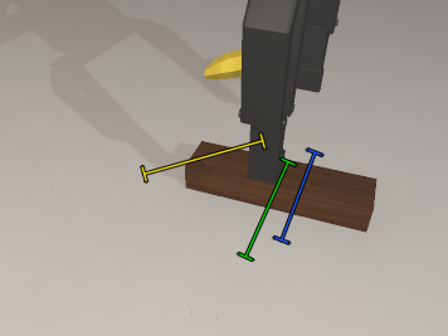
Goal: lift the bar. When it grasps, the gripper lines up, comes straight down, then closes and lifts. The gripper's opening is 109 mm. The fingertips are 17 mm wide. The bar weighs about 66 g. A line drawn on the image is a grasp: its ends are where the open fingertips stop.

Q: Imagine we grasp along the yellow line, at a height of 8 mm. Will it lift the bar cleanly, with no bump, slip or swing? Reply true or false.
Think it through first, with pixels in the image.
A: Open fingertips: [144, 173] and [262, 140]
Way in: clear.
The fingers overlap it by 14 mm from their tips.
They meet a corner or a slope.
That's too steep for friction to hold.
Answer: false
